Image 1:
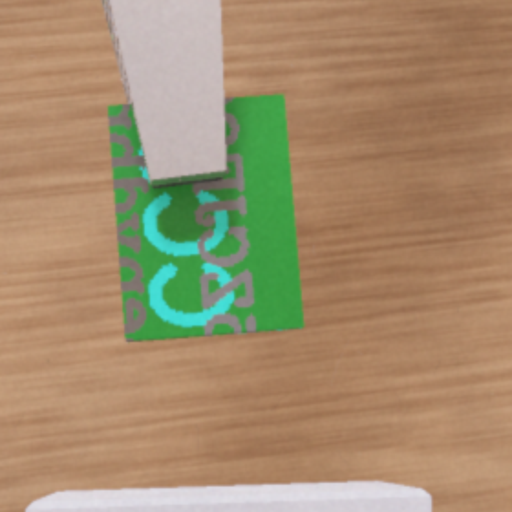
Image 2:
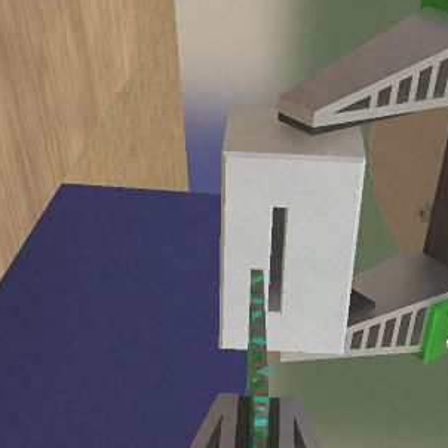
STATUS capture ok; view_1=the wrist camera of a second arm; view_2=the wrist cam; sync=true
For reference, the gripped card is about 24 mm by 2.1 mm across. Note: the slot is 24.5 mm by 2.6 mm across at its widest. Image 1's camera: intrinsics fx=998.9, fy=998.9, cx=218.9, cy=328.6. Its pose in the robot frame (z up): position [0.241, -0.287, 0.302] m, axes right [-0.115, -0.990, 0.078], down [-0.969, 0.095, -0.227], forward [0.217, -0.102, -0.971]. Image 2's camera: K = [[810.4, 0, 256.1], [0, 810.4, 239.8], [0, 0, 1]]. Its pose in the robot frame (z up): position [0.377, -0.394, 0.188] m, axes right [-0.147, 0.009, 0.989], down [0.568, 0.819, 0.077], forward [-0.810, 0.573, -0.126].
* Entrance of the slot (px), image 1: (221, 489)
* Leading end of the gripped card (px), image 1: (214, 335)
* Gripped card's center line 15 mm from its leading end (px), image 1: (206, 224)
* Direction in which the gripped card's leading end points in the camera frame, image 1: [0.08, 1.00, -0.06]
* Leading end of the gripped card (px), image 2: (254, 323)
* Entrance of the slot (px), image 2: (276, 262)
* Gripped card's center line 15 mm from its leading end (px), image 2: (256, 383)
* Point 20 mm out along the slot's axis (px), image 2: (274, 323)
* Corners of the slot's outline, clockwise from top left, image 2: (272, 207), (286, 208), (279, 313), (267, 312)
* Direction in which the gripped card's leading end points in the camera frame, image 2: [-0.02, -0.56, 0.83]
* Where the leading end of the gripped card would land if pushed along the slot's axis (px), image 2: (258, 262)
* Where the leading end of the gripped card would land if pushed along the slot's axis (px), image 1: (219, 488)
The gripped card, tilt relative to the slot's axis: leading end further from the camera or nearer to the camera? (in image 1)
Further
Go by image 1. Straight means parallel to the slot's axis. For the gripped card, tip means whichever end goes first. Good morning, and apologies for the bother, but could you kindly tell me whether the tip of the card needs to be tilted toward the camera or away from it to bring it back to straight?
Toward
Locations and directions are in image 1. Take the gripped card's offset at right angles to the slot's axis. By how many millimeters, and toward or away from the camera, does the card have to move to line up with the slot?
3.5 mm toward the camera.
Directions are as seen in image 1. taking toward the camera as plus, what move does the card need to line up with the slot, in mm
+3.5 mm
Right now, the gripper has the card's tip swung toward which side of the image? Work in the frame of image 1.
Right
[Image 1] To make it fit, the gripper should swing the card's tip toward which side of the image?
Left
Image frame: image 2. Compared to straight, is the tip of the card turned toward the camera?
Yes
